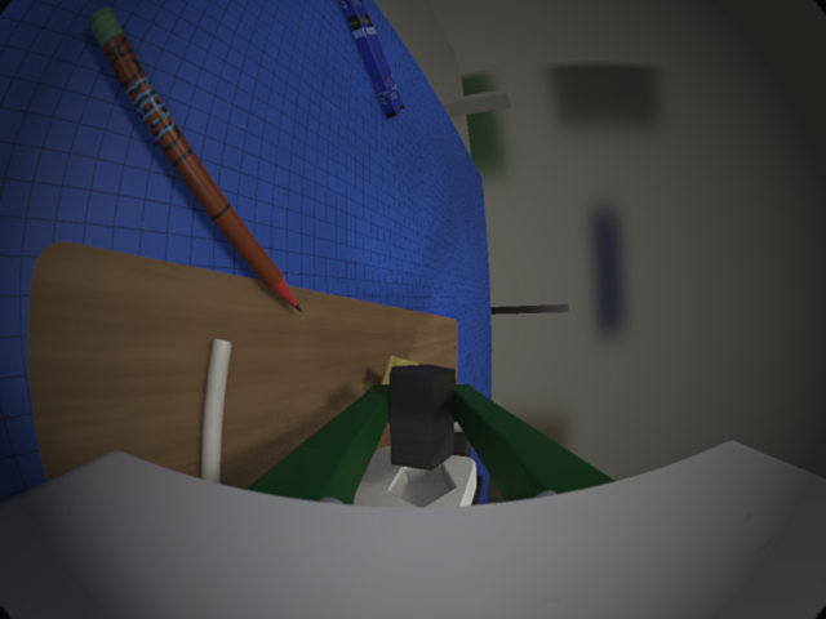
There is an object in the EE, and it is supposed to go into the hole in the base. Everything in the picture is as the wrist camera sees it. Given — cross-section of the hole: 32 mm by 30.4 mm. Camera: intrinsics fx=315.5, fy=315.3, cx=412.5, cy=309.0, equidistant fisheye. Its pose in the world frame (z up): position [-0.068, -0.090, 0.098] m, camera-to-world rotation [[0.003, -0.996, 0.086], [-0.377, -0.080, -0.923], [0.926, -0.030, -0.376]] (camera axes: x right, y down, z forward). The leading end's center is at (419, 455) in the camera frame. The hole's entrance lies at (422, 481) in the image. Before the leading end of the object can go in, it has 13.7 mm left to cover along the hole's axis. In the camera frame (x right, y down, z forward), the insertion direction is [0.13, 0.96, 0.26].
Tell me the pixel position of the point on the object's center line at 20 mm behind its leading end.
(419, 418)
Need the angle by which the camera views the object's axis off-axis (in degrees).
63°
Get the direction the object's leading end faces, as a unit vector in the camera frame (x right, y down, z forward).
[0.00, 1.00, 0.00]
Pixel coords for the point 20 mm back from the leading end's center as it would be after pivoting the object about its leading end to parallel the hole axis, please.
(414, 423)
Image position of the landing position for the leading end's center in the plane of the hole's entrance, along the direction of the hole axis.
(422, 474)
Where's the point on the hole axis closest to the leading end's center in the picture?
(418, 462)
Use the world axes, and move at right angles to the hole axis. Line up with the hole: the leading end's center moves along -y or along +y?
+y
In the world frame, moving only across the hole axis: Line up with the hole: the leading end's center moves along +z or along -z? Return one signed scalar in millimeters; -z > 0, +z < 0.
-1.3
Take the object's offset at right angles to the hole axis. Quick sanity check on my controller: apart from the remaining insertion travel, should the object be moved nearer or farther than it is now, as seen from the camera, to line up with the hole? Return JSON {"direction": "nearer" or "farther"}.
{"direction": "nearer"}
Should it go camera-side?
Yes.
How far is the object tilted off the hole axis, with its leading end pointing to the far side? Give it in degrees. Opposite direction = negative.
-14
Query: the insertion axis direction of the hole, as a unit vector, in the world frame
[-0.93, -0.37, 0.00]
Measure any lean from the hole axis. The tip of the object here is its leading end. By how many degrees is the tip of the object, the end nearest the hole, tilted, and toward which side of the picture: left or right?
9° to the left
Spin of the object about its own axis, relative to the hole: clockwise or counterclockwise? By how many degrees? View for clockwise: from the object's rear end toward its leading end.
Counterclockwise, 22°
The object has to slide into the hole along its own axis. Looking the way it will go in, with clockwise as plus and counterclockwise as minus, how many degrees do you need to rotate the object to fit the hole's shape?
+22°
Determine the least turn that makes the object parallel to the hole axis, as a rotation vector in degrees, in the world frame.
[-1, 2, 17]
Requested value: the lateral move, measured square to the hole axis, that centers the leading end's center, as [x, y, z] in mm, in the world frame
[-1.8, 4.7, 1.3]
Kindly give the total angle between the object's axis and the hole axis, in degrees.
17°
